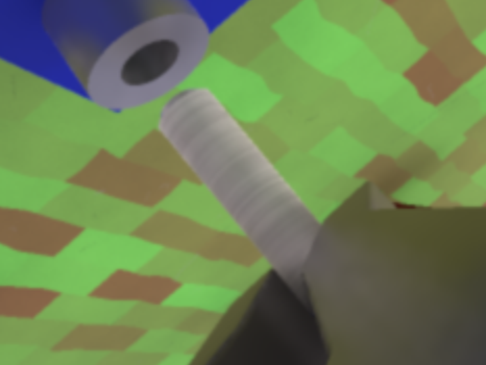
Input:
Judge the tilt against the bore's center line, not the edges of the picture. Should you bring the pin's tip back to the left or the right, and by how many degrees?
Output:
The right, 4°
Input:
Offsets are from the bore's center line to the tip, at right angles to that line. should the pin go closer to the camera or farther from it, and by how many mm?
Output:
closer to the camera, 2.7 mm
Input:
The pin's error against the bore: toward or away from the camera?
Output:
Away
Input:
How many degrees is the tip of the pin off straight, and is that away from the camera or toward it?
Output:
7°, toward the camera
